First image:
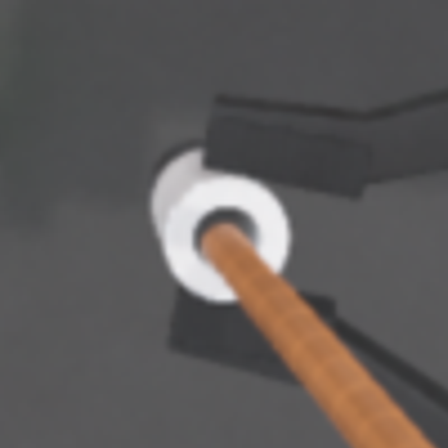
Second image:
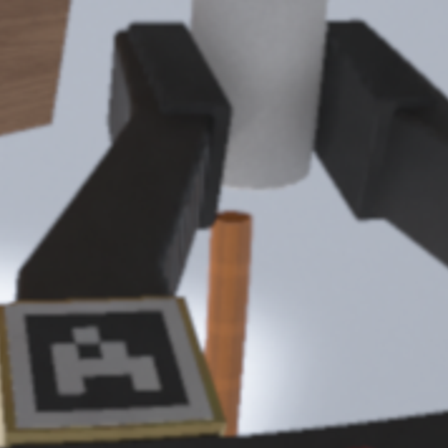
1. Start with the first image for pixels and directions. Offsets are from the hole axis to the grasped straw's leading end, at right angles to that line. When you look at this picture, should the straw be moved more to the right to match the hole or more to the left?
right
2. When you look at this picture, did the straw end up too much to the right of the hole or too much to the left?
left
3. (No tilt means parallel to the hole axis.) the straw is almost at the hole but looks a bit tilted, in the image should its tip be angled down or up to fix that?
its tip should be angled down.
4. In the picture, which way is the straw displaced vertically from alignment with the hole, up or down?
Up
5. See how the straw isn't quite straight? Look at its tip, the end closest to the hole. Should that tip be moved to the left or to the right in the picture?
Right
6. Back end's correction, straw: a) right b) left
b
